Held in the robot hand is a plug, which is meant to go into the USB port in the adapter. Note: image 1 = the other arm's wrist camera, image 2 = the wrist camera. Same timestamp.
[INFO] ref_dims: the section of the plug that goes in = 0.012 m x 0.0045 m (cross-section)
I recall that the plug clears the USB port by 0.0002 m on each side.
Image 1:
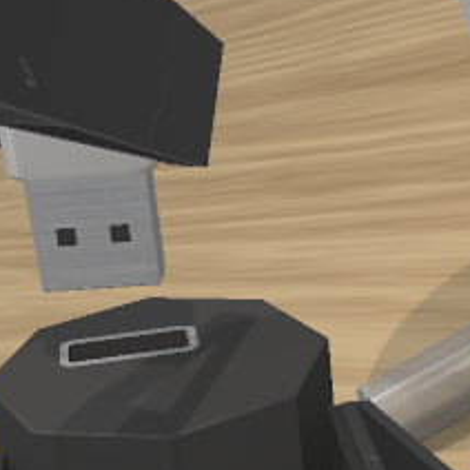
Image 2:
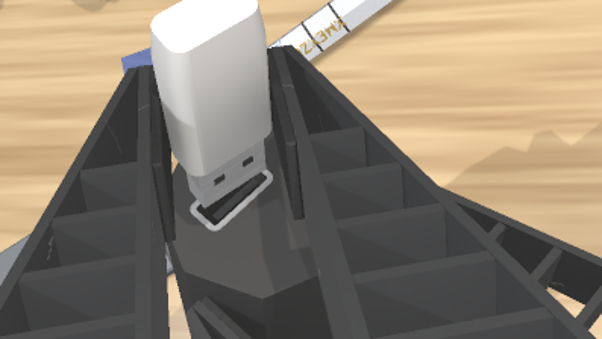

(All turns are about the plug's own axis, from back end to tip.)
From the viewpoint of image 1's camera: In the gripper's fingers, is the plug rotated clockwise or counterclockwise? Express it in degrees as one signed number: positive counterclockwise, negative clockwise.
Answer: 27
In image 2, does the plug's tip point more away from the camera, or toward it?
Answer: Away
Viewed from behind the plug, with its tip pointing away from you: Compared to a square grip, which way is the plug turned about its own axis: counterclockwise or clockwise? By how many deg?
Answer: 27° counterclockwise
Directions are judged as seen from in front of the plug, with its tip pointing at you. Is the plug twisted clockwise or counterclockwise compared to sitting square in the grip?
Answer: Clockwise
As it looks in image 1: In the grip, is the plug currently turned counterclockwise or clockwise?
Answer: Counterclockwise
